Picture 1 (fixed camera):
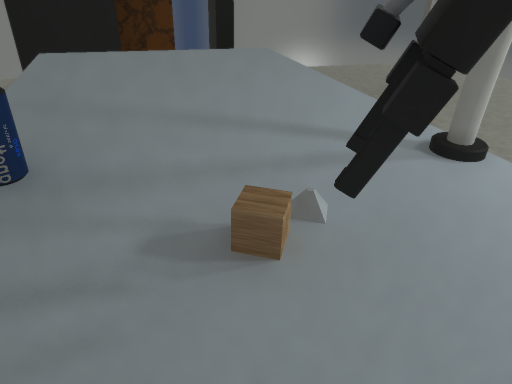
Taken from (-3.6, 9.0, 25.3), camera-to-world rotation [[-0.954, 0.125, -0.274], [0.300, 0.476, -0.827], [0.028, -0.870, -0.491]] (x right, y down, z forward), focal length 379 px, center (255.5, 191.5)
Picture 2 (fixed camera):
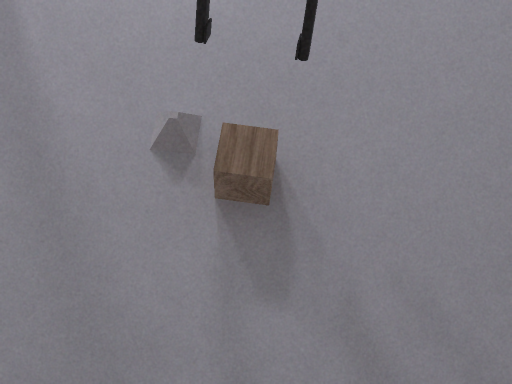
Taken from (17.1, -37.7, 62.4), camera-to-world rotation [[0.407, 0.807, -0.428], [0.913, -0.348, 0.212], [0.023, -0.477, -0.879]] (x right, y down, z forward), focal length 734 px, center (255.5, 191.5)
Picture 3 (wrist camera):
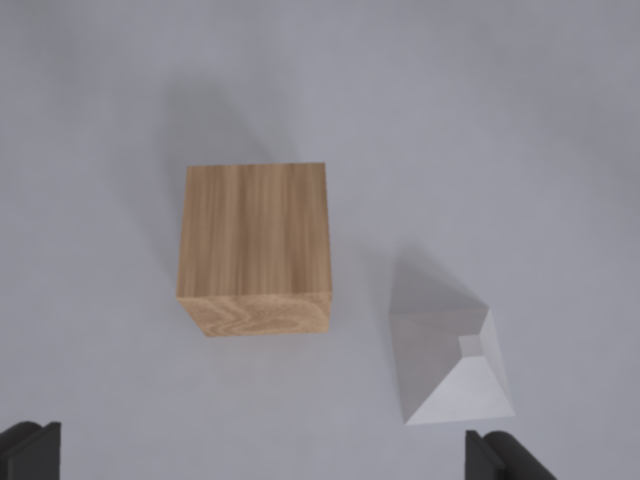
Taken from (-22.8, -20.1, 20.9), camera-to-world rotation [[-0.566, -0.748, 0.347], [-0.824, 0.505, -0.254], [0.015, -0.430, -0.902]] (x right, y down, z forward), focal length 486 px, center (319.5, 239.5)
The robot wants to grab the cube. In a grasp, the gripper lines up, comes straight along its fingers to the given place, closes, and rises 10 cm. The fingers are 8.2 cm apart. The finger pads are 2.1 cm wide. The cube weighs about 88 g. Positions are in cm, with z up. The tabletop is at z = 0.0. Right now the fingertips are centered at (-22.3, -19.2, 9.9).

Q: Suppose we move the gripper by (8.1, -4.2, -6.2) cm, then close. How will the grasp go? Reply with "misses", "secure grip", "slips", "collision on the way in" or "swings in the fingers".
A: secure grip
